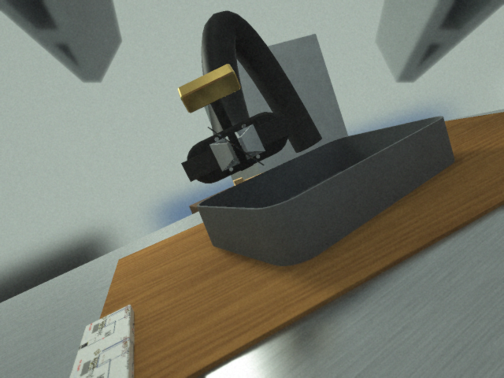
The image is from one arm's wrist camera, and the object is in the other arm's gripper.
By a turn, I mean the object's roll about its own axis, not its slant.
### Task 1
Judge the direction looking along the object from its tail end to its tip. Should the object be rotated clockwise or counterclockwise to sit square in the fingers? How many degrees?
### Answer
30° counterclockwise

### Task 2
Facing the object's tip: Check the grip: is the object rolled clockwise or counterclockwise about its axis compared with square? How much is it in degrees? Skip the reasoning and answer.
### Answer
30° counterclockwise
